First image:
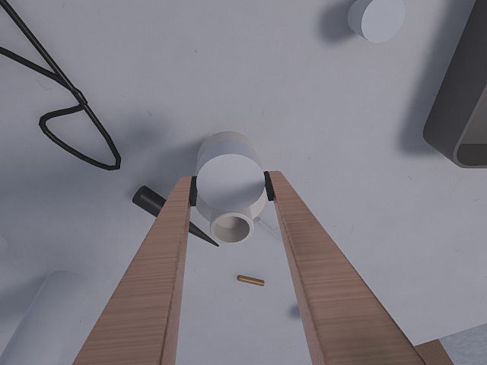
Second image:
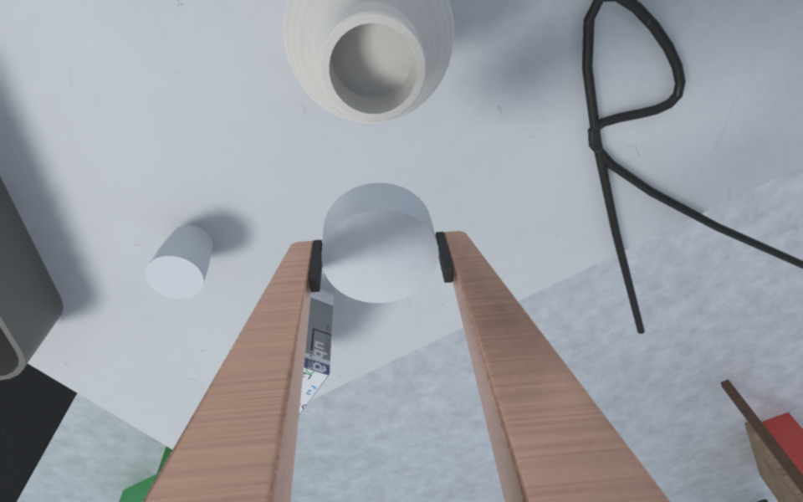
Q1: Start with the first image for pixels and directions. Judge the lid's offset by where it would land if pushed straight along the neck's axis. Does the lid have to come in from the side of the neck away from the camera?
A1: No
